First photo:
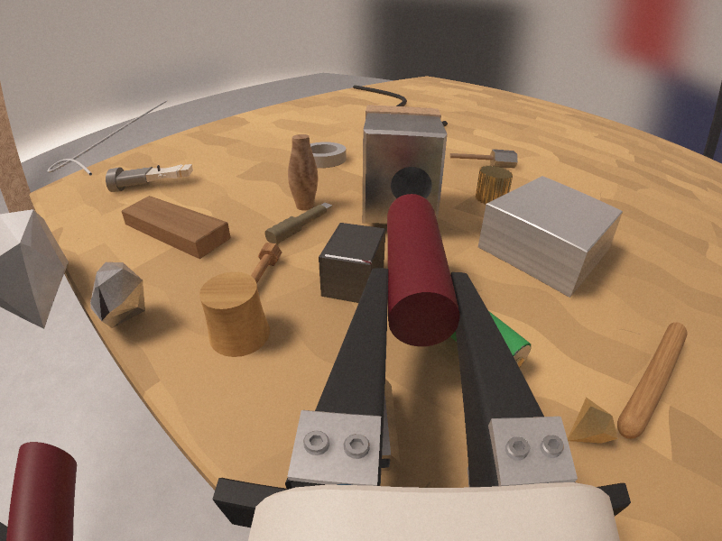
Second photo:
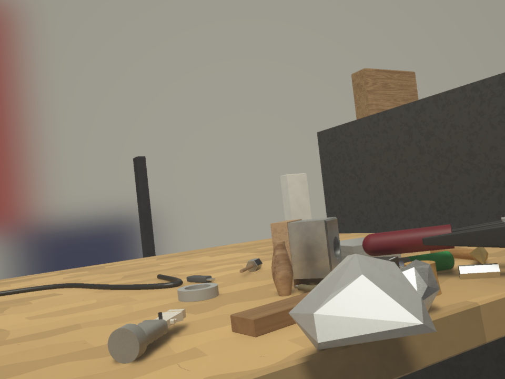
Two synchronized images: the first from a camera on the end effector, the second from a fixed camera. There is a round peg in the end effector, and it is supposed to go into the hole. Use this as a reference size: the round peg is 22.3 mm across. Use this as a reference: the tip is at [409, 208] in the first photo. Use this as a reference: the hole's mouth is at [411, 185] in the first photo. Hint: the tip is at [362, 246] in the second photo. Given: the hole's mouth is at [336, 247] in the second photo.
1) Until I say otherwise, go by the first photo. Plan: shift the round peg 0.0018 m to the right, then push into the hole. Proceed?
Not yet. Tilt the round peg's tail end 2 degrees away from the viewer, pivoting on its tip. Then make that move, and guide it straight in.
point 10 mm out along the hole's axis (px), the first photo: [412, 193]
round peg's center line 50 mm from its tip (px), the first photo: [417, 263]
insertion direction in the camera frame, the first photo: [0.08, -0.59, 0.80]
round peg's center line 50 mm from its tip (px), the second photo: [415, 240]
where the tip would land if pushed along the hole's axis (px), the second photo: [336, 247]
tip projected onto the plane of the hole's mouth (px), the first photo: [408, 185]
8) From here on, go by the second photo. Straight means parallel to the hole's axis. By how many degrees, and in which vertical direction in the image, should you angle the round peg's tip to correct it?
3° up
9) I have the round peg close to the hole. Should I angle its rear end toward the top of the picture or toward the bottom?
Bottom
